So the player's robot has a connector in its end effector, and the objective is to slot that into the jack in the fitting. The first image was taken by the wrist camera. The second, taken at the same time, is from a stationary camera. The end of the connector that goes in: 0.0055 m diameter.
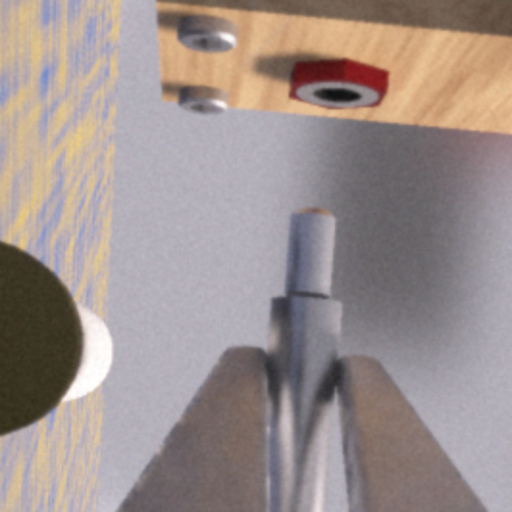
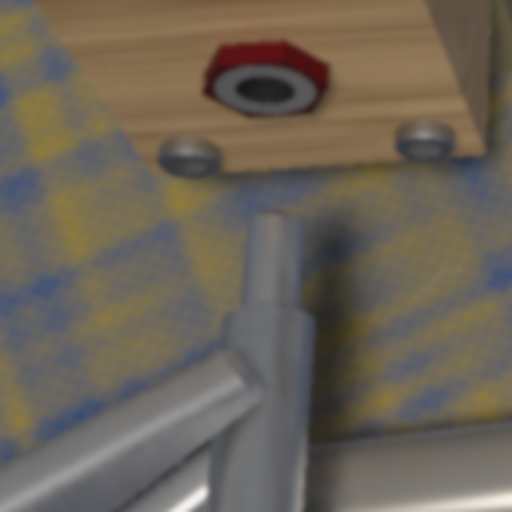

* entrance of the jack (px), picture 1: (337, 94)
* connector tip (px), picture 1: (313, 210)
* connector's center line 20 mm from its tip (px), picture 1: (300, 375)
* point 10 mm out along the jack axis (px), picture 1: (330, 177)
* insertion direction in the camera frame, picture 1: [0.08, -1.00, 0.01]
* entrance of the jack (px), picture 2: (265, 90)
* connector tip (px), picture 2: (277, 219)
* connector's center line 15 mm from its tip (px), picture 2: (265, 361)
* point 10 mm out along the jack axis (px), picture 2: (257, 178)
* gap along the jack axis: 13.8 mm
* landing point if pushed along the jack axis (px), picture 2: (287, 96)
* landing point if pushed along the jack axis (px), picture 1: (321, 97)
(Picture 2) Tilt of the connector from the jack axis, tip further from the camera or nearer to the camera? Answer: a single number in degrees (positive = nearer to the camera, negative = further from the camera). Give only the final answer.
0.0
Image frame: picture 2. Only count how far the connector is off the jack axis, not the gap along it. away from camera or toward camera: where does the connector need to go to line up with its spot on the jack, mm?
toward camera, 1.0 mm
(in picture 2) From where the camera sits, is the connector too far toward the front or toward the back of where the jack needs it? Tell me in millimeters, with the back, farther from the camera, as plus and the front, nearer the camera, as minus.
+1.0 mm
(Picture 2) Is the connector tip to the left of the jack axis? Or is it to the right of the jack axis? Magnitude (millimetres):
2.2 mm right
